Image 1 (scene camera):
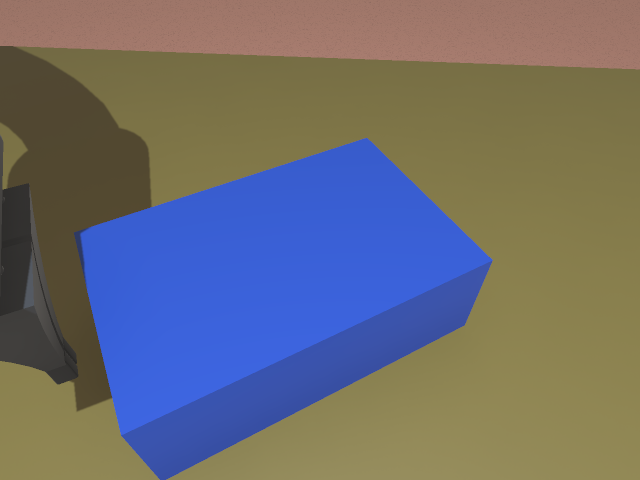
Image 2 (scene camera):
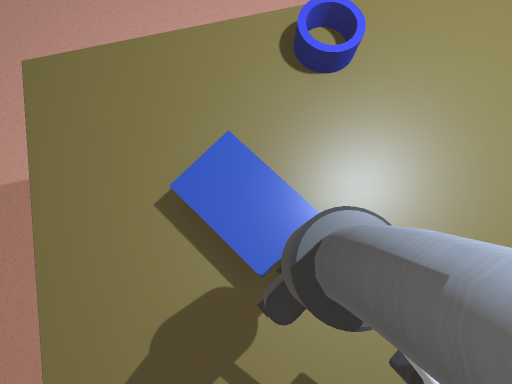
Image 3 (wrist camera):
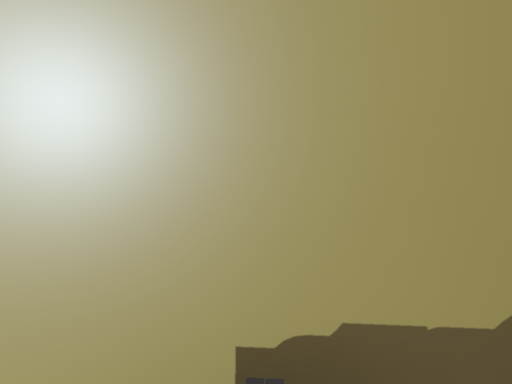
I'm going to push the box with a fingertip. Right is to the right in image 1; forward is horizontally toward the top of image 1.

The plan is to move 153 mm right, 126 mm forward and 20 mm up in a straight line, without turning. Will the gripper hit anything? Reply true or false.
true
